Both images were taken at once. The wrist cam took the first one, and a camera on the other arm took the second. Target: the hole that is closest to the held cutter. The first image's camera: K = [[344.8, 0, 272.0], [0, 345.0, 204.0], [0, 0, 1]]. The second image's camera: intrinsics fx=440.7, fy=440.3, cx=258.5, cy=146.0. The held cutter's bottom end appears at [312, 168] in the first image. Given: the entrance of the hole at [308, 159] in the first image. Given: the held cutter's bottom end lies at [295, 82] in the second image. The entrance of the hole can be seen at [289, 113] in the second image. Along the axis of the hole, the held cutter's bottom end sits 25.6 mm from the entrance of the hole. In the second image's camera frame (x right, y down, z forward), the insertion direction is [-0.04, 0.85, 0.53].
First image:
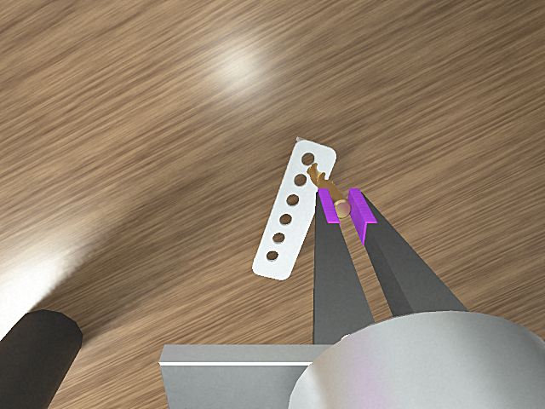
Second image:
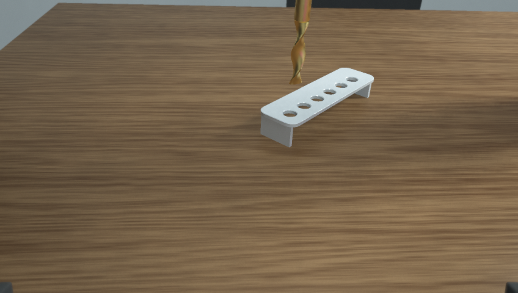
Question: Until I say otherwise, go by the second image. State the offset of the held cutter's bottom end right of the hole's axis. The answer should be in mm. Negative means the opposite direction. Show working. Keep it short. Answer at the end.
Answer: Leading end at [295, 82], hole at [289, 113]
Gap along the axis ≈ 25.6 mm
Pushed straight in, it lands at [292, 113]
Its miss has a component of 2.8 px right
Scale that way ≈ 1.31 px/mm
Offset = 2.8 / 1.31 = 2.1 mm
=> 2.1
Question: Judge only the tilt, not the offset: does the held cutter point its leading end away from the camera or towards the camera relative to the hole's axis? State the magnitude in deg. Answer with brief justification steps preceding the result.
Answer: If it were straight, the held cutter would be seen about 66° from end-on
It's seen about 65° from end-on
Its rear end leans 66 - 65 = 1° towards the camera, so its leading end points away from the camera
=> Away, 1°
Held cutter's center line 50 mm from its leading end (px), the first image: [327, 189]
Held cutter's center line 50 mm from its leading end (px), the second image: [302, 14]
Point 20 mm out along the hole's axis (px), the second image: [291, 89]
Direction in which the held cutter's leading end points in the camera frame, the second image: [-0.05, 0.83, 0.55]
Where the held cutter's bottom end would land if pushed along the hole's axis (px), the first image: [305, 159]
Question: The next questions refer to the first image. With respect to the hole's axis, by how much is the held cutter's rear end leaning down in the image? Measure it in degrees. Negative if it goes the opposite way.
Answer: -1
